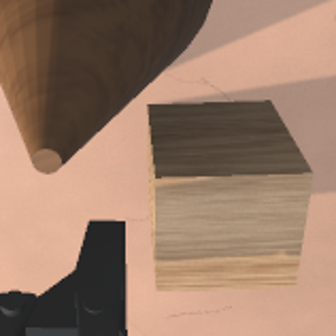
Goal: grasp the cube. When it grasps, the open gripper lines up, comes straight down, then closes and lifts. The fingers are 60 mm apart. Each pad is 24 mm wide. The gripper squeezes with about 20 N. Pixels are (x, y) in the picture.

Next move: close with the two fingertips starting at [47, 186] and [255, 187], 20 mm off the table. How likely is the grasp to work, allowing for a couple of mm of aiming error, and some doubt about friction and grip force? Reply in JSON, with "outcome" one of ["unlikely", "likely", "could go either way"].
{"outcome": "unlikely"}
